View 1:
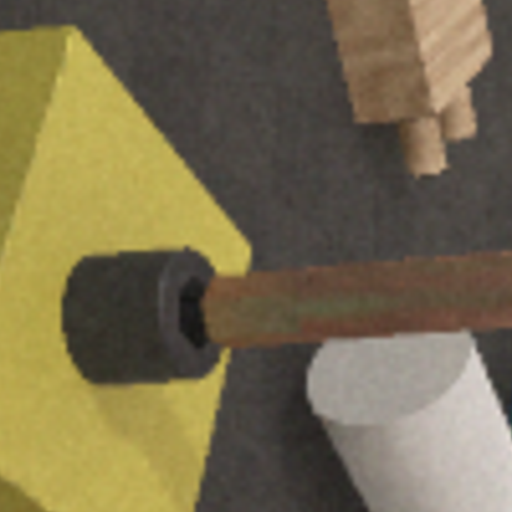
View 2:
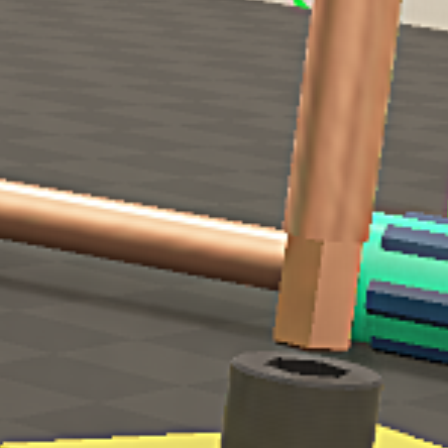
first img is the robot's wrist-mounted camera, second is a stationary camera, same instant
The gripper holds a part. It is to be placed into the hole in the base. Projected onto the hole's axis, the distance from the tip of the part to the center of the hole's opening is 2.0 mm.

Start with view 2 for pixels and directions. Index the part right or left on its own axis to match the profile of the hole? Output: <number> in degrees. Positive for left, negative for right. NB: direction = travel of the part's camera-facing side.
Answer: 14
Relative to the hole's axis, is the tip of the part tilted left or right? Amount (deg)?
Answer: 0°
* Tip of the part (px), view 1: (216, 312)
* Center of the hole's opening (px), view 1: (196, 313)
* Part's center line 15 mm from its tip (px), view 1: (361, 301)
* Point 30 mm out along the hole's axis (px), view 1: (489, 291)
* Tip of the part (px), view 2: (310, 345)
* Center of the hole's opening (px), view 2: (307, 367)
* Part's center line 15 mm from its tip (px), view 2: (333, 179)
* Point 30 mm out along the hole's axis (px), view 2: (354, 32)
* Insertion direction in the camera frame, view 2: [-0.09, 0.97, 0.22]
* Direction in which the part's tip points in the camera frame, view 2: [-0.09, 0.97, 0.21]
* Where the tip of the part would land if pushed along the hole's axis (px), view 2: (307, 367)
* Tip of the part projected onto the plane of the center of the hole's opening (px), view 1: (197, 313)
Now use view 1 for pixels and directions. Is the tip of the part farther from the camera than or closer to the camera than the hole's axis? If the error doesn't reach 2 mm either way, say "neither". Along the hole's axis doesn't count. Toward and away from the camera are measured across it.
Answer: neither
